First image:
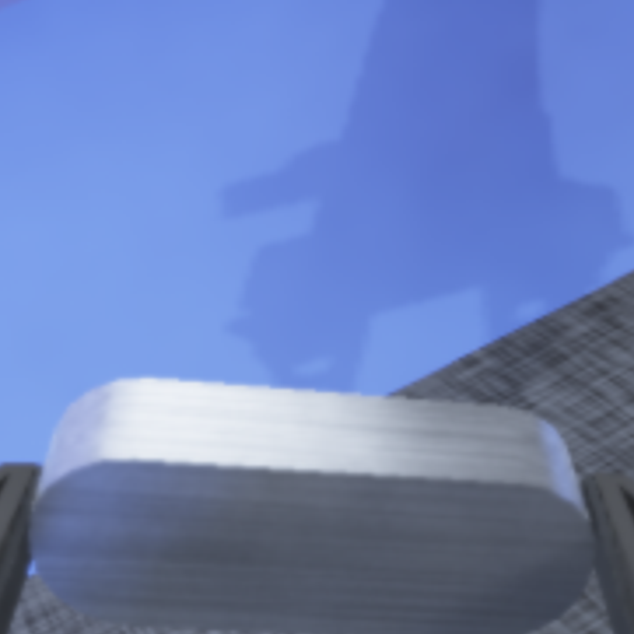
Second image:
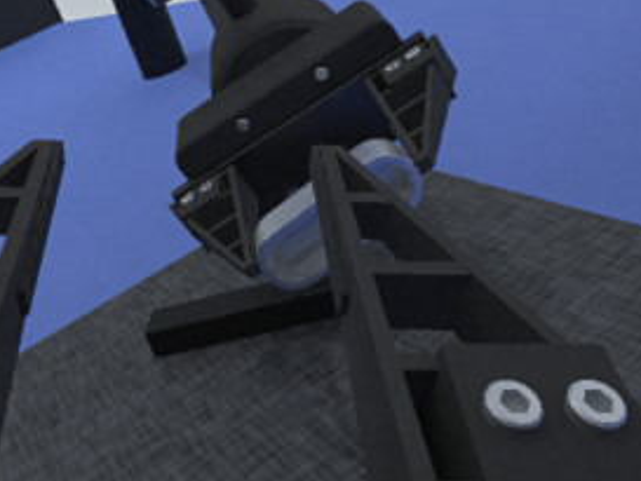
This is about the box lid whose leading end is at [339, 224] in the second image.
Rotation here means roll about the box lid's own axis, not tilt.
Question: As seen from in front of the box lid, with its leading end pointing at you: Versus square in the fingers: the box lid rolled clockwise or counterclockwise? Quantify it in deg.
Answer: counterclockwise, 5°
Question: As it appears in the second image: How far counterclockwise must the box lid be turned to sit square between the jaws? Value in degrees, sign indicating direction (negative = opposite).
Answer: -5
